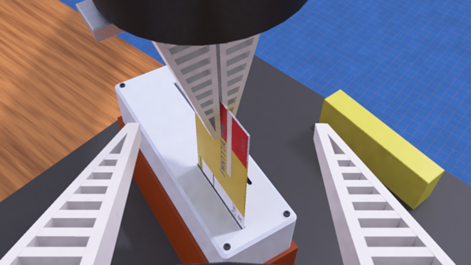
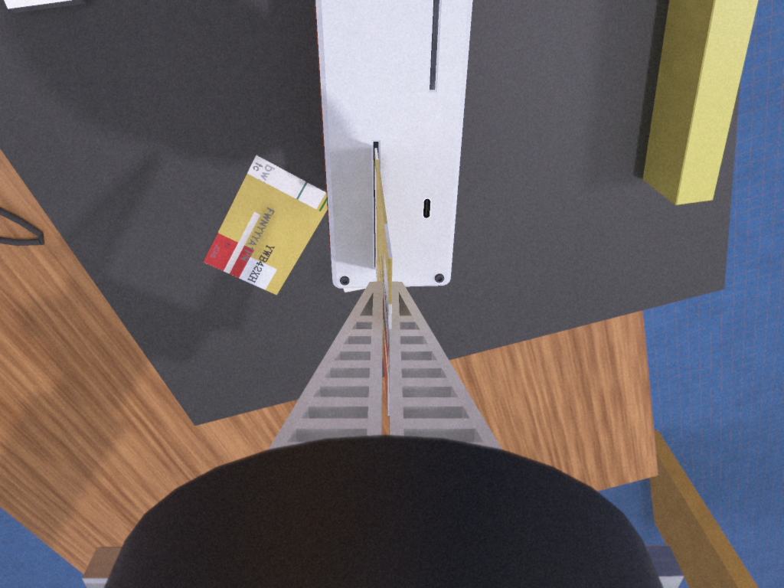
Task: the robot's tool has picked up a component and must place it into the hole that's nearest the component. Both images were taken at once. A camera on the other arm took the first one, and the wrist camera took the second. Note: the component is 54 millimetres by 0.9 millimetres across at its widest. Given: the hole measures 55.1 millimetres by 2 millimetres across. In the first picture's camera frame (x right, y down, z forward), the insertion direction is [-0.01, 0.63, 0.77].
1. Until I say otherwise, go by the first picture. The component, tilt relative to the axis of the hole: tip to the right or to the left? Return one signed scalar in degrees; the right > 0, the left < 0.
0
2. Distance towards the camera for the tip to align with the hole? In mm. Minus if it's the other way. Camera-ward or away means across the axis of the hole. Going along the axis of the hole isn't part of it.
-1.2
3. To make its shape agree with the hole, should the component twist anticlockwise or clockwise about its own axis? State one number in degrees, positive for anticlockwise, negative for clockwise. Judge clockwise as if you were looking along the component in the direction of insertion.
0
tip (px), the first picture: (220, 194)
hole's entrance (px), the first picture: (219, 193)
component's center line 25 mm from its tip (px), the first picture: (219, 171)
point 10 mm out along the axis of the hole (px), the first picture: (219, 185)
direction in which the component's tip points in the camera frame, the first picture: [-0.02, 0.63, 0.77]
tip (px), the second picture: (376, 213)
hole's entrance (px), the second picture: (376, 209)
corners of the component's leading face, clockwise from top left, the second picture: (374, 151), (376, 151), (377, 268), (375, 268)
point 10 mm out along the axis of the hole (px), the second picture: (377, 219)
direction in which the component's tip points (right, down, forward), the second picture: [-0.07, -0.54, 0.84]
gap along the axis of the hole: 1.1 mm
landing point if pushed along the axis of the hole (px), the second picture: (376, 212)
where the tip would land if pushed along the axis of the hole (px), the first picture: (220, 195)
